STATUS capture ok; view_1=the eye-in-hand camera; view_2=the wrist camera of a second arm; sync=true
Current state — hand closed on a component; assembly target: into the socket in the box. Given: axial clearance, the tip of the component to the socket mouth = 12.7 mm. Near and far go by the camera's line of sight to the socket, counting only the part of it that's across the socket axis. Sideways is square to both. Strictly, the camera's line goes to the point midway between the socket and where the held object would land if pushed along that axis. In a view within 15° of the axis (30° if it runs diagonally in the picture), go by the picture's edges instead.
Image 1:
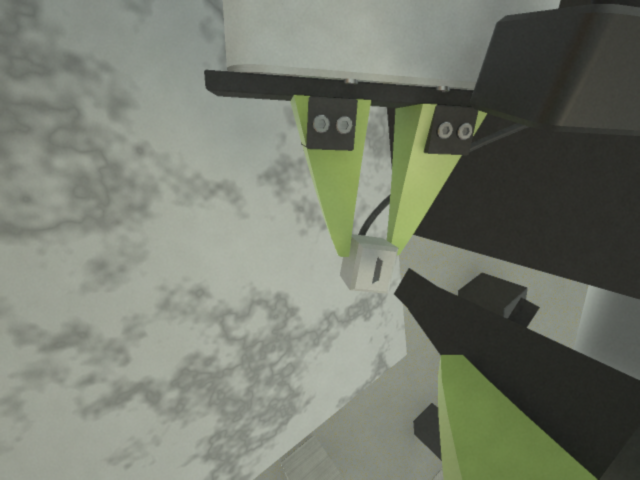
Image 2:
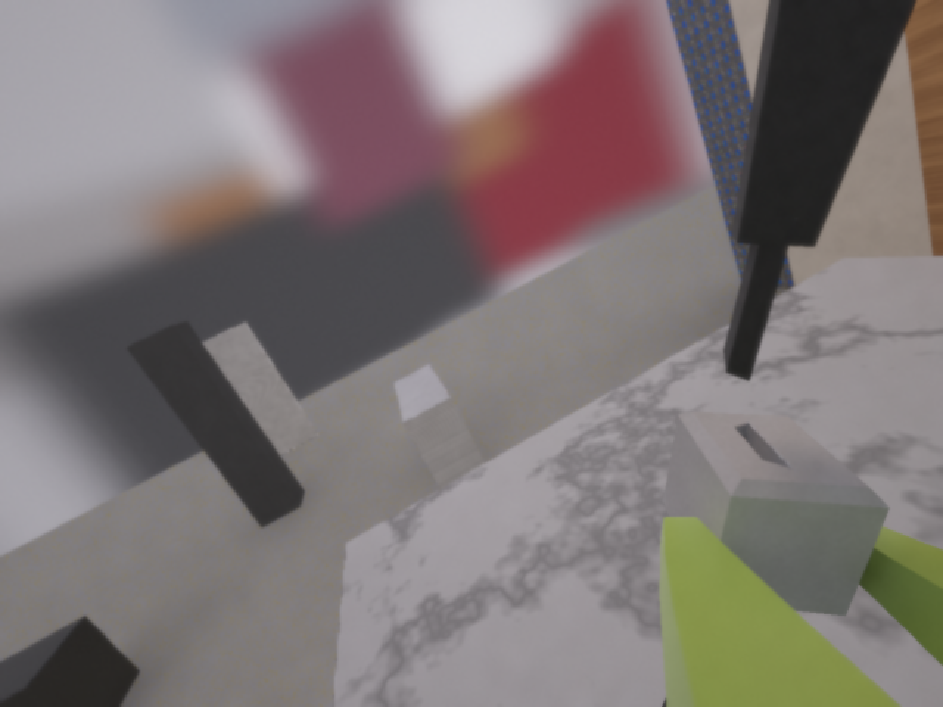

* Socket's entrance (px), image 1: (377, 270)
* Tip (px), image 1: (403, 282)
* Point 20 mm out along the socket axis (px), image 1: (397, 289)
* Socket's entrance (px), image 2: (758, 442)
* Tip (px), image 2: (734, 363)
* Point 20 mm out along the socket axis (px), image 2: (791, 312)
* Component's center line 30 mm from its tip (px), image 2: (800, 118)
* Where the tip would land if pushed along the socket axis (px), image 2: (717, 442)
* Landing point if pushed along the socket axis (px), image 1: (390, 271)
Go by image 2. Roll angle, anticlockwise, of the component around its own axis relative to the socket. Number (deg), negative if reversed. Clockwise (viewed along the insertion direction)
-19
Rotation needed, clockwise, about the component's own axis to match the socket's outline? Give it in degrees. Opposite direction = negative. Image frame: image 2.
-19
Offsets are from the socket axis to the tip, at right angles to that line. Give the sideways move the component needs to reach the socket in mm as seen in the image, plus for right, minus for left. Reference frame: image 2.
+5 mm
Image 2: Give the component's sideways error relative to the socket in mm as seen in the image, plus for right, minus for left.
-5 mm
